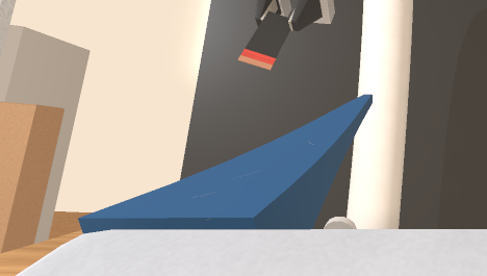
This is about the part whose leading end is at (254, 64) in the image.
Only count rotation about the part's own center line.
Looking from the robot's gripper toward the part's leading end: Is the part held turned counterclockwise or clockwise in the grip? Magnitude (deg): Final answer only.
Counterclockwise, 19°

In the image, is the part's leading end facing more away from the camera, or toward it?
Toward

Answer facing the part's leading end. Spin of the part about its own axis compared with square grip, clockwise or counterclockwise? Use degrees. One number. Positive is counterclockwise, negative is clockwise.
-19

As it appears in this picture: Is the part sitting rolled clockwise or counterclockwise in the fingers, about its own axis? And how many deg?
Clockwise, 19°

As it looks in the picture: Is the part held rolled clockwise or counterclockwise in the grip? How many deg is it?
Clockwise, 19°
